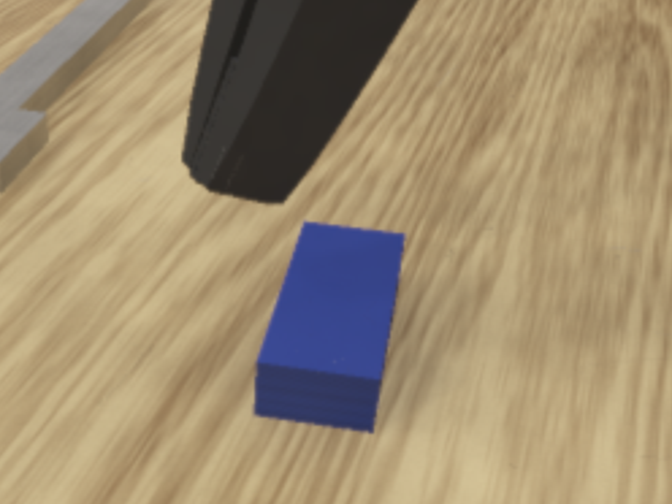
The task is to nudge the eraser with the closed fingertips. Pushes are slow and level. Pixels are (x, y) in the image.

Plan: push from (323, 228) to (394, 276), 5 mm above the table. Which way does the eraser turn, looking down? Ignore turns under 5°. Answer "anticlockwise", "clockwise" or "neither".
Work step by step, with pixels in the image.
In the image, it goes mostly right.
The center of mass is at (335, 317). Projected to the push's height, it's at (334, 324).
The push's line passes above the center of mass.
Pushing right, above the center of mass, turns it clockwise.
Answer: clockwise
